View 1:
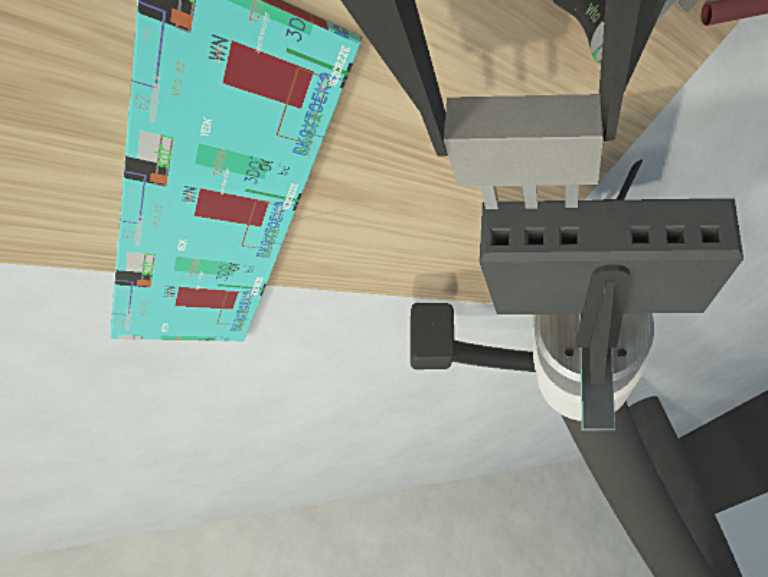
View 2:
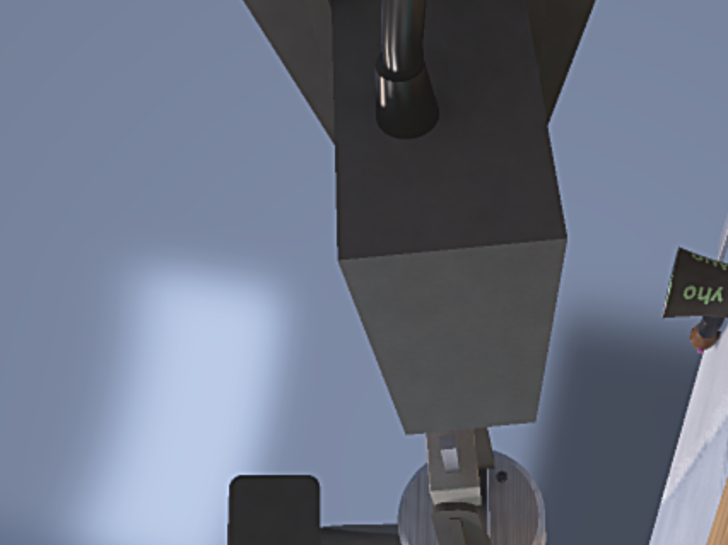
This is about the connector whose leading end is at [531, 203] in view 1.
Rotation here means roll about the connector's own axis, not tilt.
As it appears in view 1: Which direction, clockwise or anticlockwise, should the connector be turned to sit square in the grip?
Anticlockwise

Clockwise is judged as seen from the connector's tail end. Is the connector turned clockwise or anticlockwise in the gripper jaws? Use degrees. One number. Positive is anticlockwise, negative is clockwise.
-5
